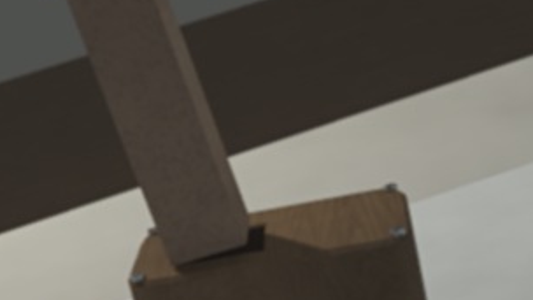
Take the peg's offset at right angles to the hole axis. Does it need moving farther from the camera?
Yes.
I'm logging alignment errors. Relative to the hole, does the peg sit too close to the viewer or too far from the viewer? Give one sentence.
It sits too close to the viewer.
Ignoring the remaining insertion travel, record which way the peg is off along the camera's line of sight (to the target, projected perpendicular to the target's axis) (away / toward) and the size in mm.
Toward, 4 mm
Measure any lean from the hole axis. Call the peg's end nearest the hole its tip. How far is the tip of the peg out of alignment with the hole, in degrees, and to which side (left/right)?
7 degrees, right
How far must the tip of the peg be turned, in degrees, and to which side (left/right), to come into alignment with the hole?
7 degrees, left
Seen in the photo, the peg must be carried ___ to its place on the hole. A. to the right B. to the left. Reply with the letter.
A
